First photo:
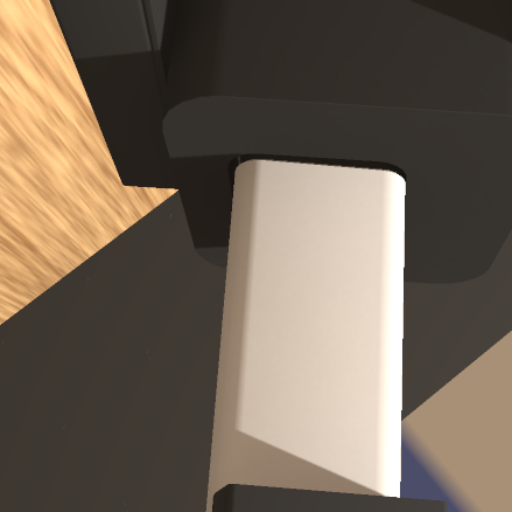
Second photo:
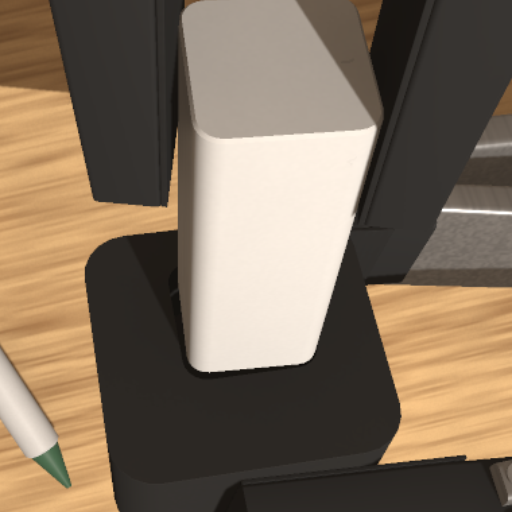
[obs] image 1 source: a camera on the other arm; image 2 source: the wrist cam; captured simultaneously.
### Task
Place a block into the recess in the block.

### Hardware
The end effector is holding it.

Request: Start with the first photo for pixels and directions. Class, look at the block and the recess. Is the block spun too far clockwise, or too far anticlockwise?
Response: clockwise

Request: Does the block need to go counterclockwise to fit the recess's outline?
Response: Yes

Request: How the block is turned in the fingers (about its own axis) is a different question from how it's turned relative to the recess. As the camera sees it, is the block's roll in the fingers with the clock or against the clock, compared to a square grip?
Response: against the clock

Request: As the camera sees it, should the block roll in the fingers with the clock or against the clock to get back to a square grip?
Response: with the clock

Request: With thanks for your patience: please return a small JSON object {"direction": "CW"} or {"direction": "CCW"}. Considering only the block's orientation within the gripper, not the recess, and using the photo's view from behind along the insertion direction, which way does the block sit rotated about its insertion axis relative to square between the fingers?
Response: {"direction": "CCW"}
